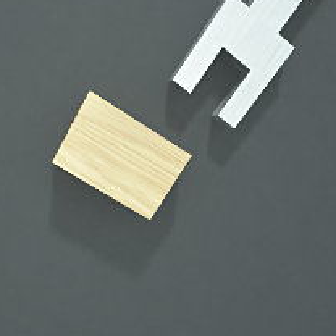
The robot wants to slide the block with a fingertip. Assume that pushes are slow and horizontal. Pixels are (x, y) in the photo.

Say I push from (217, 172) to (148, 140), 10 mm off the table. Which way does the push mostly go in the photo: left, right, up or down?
left

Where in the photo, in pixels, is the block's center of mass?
(119, 157)

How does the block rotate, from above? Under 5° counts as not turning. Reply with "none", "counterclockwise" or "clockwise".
counterclockwise
